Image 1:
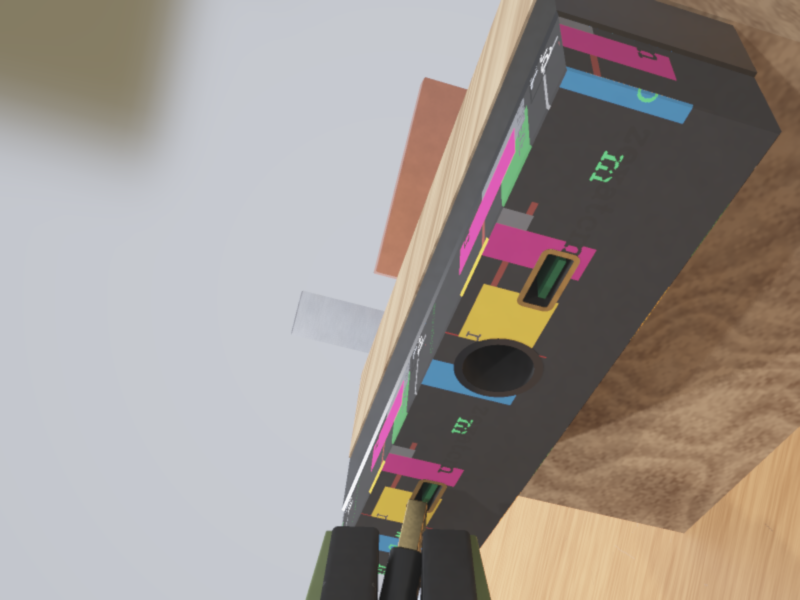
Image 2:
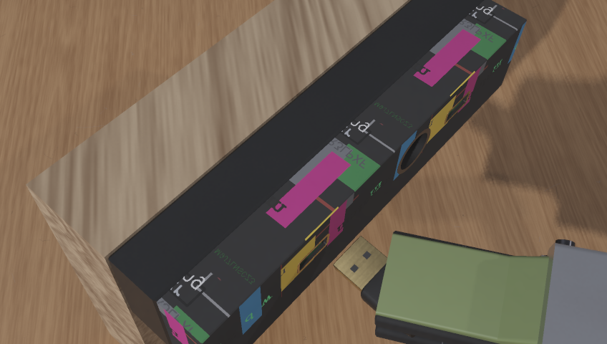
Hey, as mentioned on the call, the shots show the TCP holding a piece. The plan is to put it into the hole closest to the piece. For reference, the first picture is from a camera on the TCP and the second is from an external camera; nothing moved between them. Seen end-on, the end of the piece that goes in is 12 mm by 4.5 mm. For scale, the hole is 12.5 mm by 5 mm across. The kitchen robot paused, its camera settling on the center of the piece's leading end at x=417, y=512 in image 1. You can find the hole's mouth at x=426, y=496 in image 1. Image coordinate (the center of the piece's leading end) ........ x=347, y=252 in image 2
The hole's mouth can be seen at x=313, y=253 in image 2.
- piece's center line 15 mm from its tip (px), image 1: x=404, y=574
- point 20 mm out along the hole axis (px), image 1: x=421, y=572
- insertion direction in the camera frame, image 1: [0.08, -0.69, 0.72]
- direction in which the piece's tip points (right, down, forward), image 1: [0.21, -0.73, 0.65]
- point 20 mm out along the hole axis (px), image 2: x=366, y=294
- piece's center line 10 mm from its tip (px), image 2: x=372, y=273
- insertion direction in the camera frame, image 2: [-0.75, -0.56, 0.36]
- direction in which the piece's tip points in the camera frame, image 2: [-0.68, -0.55, 0.49]
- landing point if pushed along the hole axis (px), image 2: x=326, y=235
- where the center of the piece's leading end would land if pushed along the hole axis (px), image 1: x=419, y=481
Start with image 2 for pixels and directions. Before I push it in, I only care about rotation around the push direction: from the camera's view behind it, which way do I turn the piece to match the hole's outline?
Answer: Clockwise
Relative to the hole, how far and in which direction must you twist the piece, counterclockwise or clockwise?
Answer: Twist it 15° clockwise.
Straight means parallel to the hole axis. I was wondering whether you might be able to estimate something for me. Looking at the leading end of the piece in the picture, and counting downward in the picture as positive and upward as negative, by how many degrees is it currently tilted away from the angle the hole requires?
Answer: -3°
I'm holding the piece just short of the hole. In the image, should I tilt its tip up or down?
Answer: Down
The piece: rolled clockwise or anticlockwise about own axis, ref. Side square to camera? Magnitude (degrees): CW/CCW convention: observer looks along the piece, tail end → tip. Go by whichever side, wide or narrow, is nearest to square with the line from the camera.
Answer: clockwise, 9 degrees
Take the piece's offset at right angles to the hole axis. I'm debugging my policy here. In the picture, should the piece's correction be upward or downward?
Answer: Downward
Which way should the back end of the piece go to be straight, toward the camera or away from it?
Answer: Away from the camera, by 8°.
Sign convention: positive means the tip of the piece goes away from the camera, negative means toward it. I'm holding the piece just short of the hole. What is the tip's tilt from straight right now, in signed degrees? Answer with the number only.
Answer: 8
